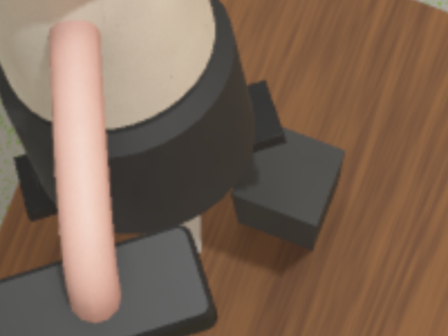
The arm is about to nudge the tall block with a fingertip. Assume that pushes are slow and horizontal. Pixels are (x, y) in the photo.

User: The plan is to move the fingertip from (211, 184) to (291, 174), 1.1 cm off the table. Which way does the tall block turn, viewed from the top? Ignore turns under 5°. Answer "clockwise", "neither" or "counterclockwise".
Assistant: clockwise

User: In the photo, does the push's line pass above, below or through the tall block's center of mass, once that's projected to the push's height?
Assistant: Above it
